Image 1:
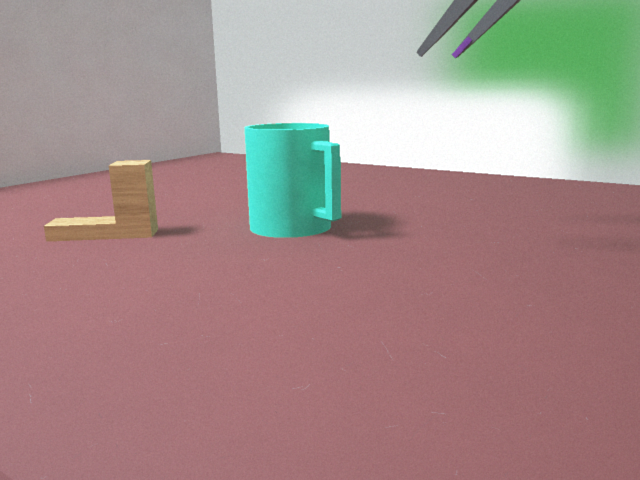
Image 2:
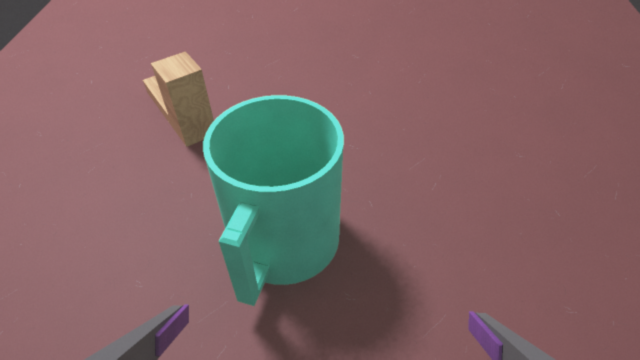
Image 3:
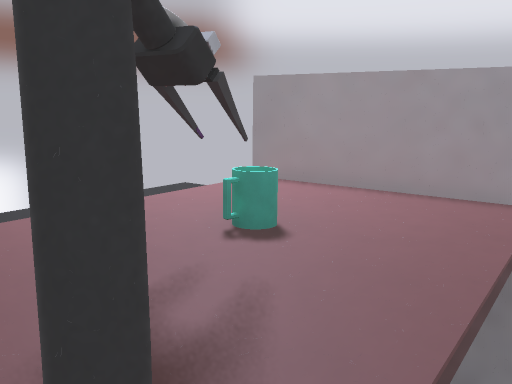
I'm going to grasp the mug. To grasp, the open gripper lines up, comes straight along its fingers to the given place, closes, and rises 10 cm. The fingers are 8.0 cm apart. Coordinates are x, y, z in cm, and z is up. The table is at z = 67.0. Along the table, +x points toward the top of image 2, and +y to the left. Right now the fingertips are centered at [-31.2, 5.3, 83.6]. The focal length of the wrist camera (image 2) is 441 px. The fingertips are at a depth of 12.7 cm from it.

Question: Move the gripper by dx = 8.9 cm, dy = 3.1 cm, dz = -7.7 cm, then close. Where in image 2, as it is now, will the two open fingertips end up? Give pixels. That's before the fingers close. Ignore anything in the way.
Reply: [196, 222] and [341, 225]

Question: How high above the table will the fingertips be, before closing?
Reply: 8.9 cm

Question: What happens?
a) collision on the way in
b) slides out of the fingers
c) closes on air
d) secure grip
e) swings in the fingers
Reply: d

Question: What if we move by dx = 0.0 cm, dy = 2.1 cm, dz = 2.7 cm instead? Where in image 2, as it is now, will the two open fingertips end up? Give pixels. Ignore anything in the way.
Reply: [78, 264] and [409, 271]

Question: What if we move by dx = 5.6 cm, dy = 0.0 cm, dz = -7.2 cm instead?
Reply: [244, 269] and [406, 273]
